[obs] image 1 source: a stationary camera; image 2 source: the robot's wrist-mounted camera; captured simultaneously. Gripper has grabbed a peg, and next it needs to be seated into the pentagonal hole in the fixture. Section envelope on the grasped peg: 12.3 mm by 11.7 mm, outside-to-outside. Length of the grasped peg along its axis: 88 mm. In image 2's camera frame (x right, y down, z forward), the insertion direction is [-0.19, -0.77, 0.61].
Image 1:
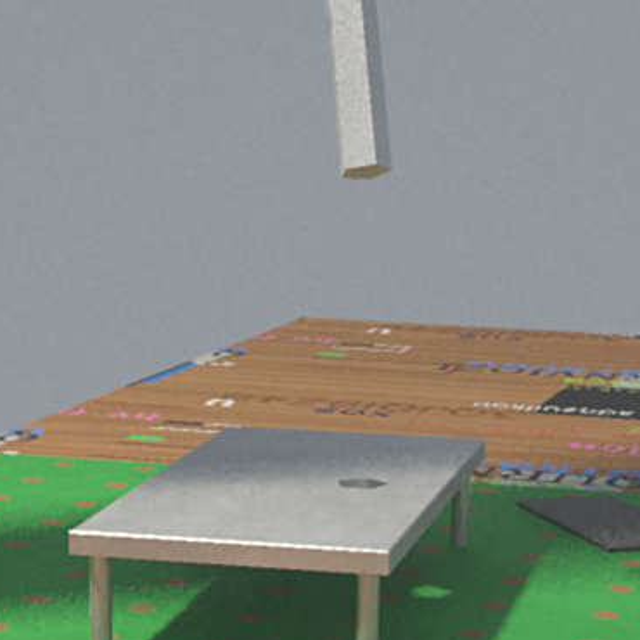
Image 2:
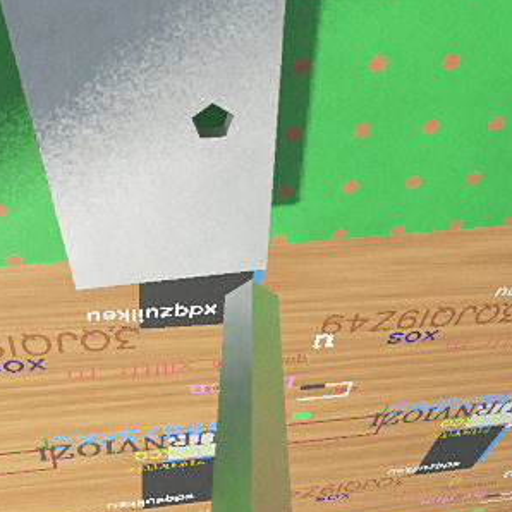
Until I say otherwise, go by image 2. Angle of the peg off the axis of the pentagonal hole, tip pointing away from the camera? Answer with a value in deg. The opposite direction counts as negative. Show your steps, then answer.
If it were straight, the peg would be seen about 51° from end-on
It's seen about 32° from end-on
Its back end leans 51 - 32 = 19° nearer to the camera, so its tip points further from the camera
=> 19

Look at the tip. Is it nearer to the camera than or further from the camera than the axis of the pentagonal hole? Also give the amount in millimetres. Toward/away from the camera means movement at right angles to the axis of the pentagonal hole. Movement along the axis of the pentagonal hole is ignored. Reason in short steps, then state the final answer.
Image 2: tip at (251, 303), pentagonal hole at (212, 122)
Image 1: tip at (365, 172), pentagonal hole at (361, 483)
Let g be the gap along the axis, d the offset away from image 2's camera, and s the offset to the right in image 2
s ≈ -0.7 mm
In image 2 it looks 41.2 mm out along the axis: 0.59 g + 0.81 d = 41.2
In image 1 it looks 74.3 mm out along the axis: 0.98 g - 0.2 d - 0.01 s = 74.3
Solving: g = 75.0 mm, d = -3.8 mm
=> nearer, 3.8 mm

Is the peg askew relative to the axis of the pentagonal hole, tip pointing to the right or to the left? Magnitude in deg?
right, 7°
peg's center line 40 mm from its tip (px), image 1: (350, 9)
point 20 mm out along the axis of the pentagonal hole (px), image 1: (363, 403)
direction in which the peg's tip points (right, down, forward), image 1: [0.09, 0.99, -0.07]
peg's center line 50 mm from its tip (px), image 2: (251, 459)
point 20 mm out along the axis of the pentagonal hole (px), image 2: (222, 164)
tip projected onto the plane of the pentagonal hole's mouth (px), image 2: (208, 112)
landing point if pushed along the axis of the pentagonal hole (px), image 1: (359, 480)
